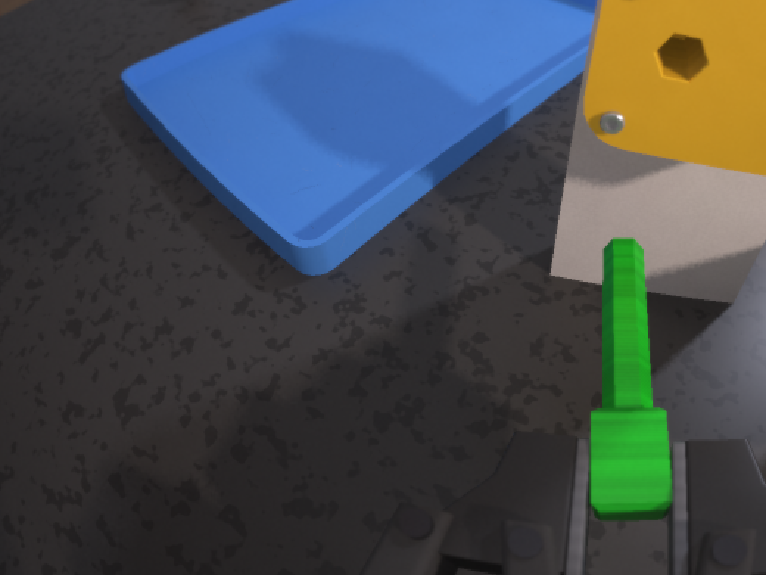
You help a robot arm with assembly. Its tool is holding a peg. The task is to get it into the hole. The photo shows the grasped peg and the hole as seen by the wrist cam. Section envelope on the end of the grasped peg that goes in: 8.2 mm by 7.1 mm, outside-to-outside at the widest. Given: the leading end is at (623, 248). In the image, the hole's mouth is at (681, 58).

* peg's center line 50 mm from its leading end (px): (630, 494)
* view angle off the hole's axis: 24°
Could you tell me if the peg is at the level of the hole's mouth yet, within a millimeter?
yes
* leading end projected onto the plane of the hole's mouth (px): (623, 246)
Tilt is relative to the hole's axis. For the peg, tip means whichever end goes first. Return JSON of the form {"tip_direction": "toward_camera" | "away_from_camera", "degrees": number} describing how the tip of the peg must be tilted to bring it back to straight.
{"tip_direction": "away_from_camera", "degrees": 6}
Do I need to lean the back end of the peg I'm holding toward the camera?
Yes.
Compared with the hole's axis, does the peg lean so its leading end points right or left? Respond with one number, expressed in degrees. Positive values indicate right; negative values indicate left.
-4
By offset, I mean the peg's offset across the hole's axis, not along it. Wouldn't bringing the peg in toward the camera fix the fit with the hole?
Yes
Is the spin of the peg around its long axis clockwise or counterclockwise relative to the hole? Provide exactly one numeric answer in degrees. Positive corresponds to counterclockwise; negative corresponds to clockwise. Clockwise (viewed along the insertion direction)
10
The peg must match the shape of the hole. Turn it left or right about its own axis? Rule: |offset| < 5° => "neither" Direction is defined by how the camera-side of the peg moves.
right
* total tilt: 7°
